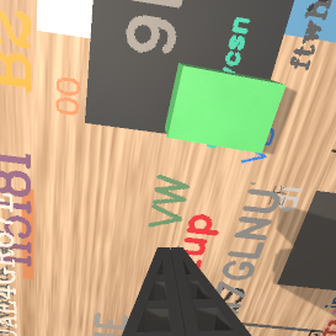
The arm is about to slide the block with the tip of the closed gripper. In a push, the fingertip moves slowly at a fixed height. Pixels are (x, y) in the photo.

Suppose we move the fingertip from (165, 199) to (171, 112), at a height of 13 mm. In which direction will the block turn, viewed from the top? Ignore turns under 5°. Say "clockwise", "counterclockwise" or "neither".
clockwise
